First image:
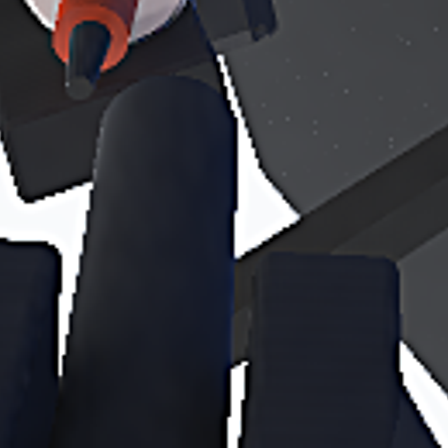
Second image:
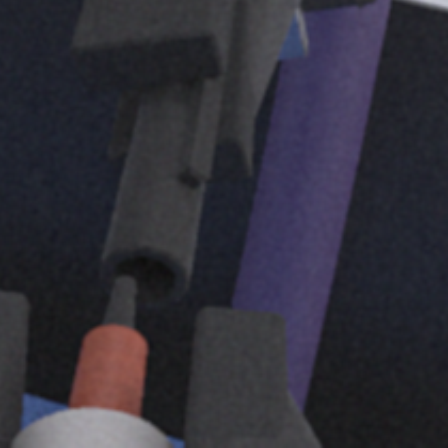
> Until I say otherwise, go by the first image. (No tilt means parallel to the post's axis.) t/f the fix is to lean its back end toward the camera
true
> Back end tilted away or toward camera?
away
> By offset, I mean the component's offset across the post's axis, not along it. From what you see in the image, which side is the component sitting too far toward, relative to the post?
The right
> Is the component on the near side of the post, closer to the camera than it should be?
Yes
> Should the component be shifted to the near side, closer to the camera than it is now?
No
